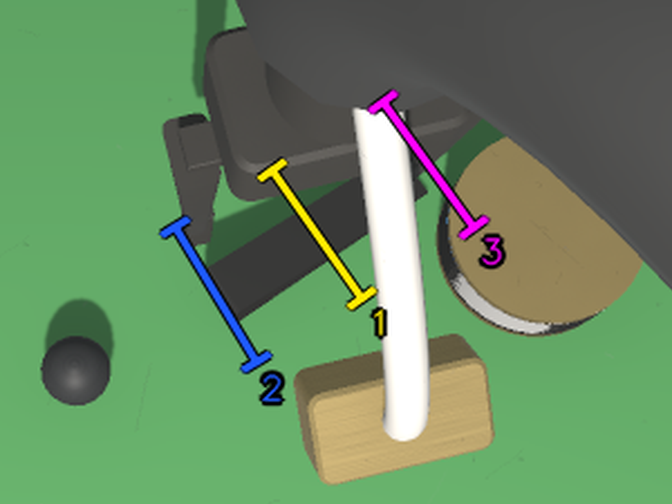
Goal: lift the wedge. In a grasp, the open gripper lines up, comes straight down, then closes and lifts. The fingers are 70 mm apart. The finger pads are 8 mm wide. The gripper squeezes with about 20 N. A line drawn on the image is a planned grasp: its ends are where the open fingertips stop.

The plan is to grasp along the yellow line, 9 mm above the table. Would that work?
Yes.
